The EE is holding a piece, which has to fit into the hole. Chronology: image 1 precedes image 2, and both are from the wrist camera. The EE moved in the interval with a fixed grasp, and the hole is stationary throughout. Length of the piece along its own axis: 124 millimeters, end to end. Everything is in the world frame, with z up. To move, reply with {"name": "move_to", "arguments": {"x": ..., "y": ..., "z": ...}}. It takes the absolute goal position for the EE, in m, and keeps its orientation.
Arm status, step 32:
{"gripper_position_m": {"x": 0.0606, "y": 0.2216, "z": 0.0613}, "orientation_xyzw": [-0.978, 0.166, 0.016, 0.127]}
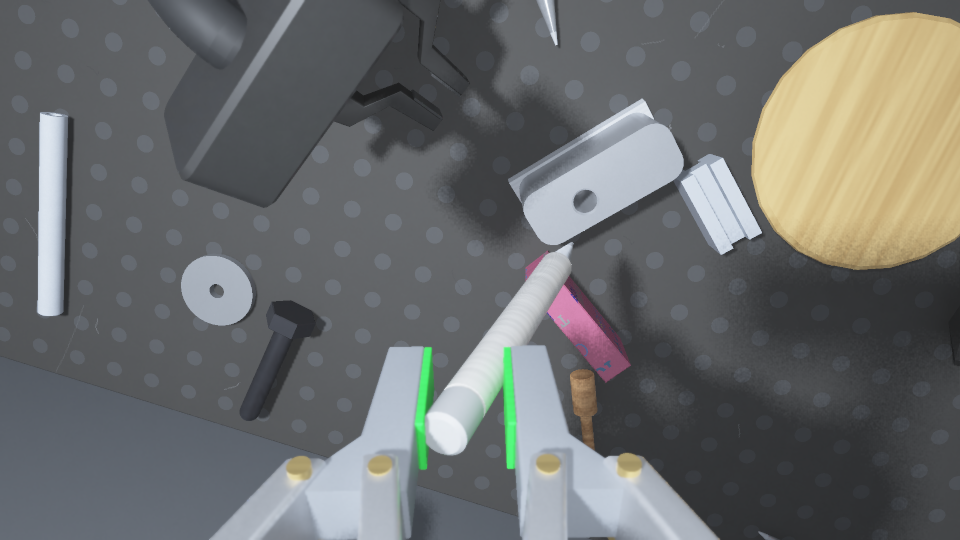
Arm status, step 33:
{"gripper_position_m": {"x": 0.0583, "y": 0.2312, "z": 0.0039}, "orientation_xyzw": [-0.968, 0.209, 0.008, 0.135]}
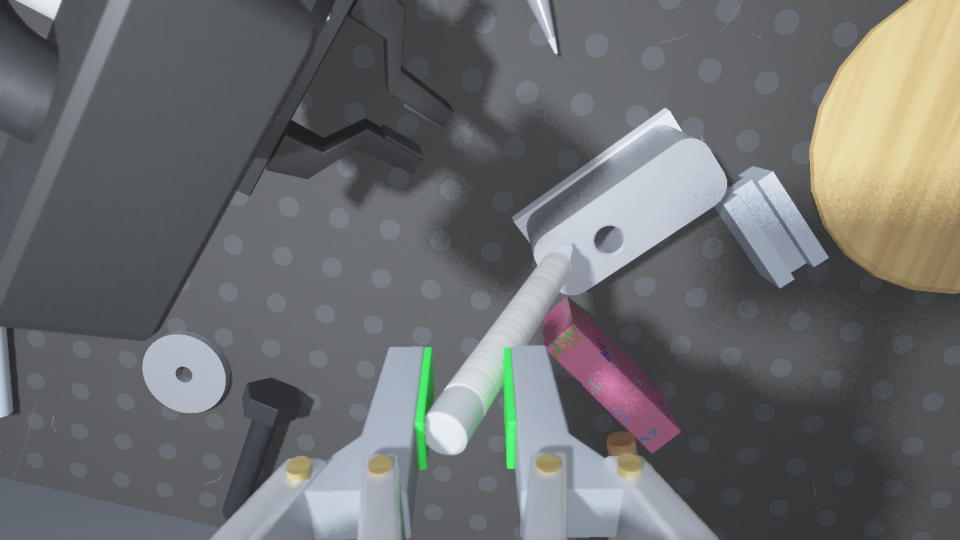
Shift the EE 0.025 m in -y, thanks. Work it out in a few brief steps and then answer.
Now at {"x": 0.0583, "y": 0.2312, "z": 0.0039}
Move by {"x": 0.0000, "y": -0.0250, "z": 0.0000}
x: 0.0583 + 0.0000 = 0.0583
y: 0.2312 - 0.0250 = 0.2062
z: 0.0039 + 0.0000 = 0.0039
Answer: {"name": "move_to", "arguments": {"x": 0.0583, "y": 0.2062, "z": 0.0039}}
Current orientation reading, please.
[-0.968, 0.209, 0.008, 0.135]
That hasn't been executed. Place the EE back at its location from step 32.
{"name": "move_to", "arguments": {"x": 0.0606, "y": 0.2216, "z": 0.0613}}
